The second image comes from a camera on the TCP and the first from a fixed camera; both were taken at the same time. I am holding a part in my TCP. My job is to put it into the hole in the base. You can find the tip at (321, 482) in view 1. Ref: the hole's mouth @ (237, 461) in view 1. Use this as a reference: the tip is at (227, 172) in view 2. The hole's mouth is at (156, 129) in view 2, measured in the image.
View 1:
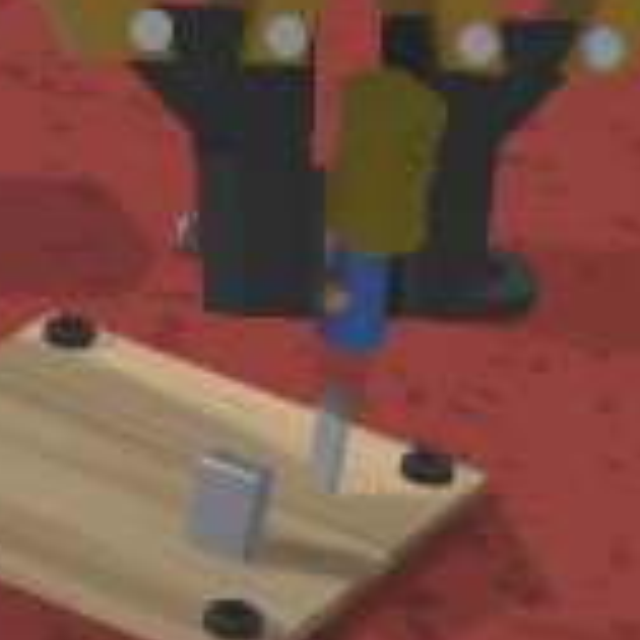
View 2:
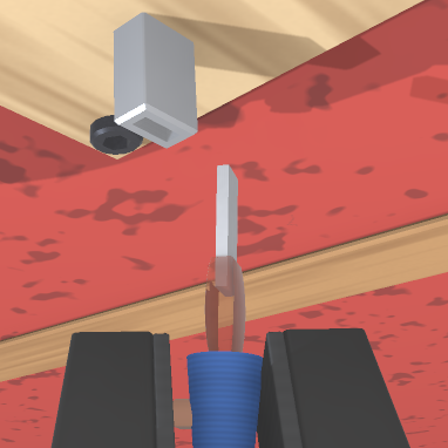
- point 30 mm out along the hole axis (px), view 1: (282, 216)
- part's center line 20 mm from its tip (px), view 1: (350, 330)
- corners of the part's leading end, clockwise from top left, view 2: (217, 165), (228, 164), (237, 178), (226, 179)
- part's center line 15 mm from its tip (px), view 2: (225, 312)
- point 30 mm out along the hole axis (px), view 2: (164, 433)
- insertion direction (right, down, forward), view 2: [0.00, -0.93, 0.36]
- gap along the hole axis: 1.1 mm
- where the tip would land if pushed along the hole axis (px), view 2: (227, 162)
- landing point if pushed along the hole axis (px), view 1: (319, 491)
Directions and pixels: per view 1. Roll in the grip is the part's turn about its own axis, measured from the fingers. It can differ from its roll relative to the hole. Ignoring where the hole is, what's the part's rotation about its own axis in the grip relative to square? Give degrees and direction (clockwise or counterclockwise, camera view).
18° counterclockwise
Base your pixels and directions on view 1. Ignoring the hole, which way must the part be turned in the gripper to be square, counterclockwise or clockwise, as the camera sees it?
It must be turned clockwise in the gripper.
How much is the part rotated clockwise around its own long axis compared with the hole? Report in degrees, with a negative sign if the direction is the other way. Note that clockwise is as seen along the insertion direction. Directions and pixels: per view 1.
27
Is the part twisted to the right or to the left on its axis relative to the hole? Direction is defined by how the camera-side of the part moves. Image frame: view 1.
left
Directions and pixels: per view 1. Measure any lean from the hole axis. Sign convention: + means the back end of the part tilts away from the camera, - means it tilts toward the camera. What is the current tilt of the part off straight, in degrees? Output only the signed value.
-8
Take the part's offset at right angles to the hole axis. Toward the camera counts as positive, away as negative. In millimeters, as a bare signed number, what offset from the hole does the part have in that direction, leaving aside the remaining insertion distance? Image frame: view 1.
3.5
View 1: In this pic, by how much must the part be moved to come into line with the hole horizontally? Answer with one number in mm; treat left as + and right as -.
+9.6 mm
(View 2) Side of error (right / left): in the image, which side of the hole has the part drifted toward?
Right
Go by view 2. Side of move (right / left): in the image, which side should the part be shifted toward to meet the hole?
Left
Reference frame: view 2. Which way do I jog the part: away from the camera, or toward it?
toward
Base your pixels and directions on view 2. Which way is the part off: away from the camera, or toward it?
away
